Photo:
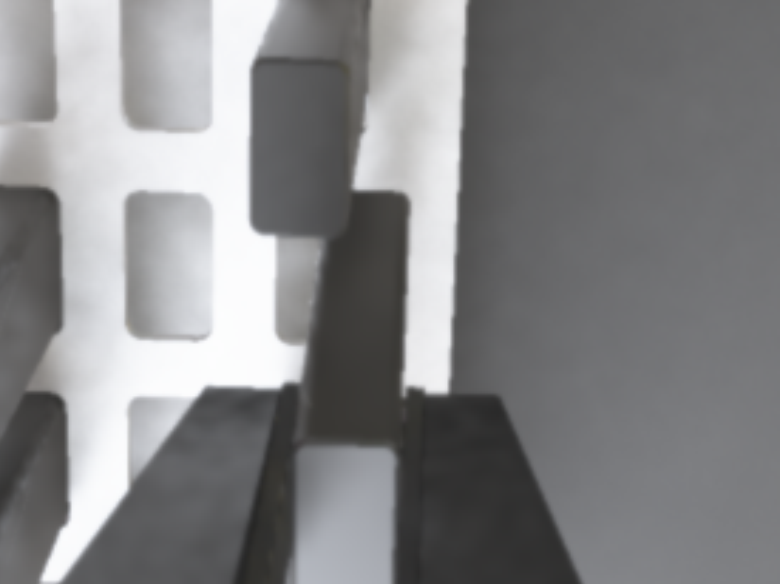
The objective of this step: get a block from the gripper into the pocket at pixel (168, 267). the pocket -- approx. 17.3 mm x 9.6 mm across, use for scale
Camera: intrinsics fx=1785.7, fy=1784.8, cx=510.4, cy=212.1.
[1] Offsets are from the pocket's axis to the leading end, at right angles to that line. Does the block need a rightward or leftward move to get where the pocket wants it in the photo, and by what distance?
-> Leftward, 19.8 mm
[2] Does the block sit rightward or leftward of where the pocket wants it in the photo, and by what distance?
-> Rightward, 19.8 mm
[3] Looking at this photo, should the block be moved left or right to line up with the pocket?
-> It should be moved left.
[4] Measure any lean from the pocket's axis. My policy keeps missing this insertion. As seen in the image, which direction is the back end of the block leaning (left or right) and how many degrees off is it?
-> Right, 2 degrees
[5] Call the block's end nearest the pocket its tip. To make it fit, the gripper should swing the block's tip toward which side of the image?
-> Right
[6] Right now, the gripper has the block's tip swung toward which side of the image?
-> Left
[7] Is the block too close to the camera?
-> Yes.
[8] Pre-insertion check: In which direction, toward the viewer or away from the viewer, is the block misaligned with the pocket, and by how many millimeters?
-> Toward the viewer, 9.5 mm
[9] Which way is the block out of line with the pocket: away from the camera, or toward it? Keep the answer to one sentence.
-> It is out of line toward the camera.
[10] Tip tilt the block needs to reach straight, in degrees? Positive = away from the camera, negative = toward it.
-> +7°
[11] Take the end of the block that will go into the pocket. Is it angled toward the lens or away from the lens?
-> Toward the lens
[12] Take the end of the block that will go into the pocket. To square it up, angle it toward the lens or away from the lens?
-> Away from the lens
